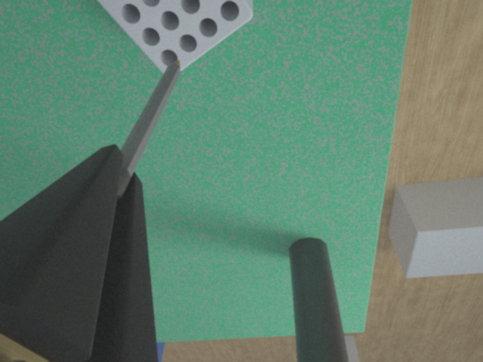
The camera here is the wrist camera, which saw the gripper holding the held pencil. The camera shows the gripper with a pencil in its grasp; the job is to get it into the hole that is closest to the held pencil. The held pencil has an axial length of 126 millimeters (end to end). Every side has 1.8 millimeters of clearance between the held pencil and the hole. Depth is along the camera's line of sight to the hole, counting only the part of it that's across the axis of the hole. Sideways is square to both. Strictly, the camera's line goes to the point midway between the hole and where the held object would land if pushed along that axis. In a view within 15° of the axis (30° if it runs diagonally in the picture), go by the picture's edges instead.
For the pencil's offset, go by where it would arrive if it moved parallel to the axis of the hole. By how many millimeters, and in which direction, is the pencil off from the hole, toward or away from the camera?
4.5 mm away from the camera

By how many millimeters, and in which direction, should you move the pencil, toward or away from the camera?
4.5 mm toward the camera

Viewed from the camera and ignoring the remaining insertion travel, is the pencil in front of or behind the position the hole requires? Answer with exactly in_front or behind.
behind

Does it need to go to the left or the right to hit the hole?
right

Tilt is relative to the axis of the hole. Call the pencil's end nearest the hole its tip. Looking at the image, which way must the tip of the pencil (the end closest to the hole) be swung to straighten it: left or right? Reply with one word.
left

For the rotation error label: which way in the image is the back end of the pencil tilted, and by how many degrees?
Left, 2°

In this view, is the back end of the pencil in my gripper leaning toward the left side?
Yes
